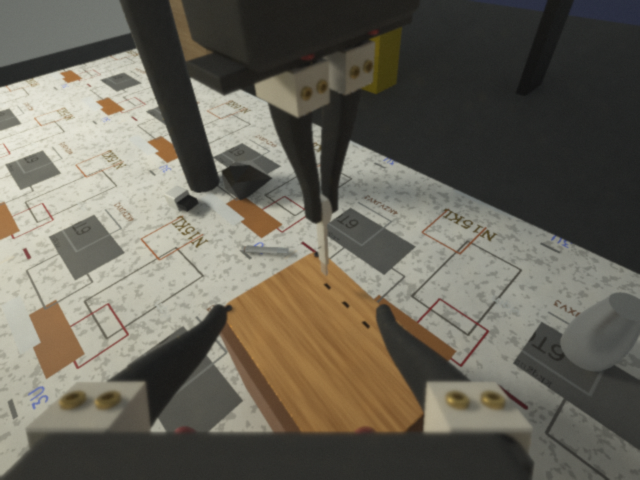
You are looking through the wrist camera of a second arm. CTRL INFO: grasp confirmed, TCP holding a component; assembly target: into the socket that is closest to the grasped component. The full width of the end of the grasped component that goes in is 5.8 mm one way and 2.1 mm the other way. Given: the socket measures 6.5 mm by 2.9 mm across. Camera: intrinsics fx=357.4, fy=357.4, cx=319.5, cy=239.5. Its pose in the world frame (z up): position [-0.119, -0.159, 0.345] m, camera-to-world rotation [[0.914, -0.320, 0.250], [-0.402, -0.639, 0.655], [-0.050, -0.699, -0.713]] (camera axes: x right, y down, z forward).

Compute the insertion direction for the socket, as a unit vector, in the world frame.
[0.00, 0.00, -1.00]
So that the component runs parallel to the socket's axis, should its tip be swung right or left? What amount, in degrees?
0°
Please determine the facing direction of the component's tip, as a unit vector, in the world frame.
[0.00, 0.00, -1.00]
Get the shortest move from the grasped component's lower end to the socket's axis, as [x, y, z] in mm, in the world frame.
[0.5, -2.5, 0.0]
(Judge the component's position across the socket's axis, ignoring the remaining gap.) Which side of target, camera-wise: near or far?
Far.
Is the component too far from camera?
Yes
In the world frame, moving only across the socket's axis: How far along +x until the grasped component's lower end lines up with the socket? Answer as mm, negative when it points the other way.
0.5
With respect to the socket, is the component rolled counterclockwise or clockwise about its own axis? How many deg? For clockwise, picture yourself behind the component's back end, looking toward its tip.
Can't tell exactly from this view: somewhere between 24° clockwise and 12° counterclockwise. I'd look again from closer, or from another side.
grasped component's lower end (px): (324, 273)
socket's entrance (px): (327, 286)
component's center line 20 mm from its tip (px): (323, 253)
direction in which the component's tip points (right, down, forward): [0.05, 0.70, 0.71]
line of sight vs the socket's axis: 37°
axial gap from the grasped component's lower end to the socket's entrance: 12.1 mm
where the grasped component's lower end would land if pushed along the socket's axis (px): (325, 284)
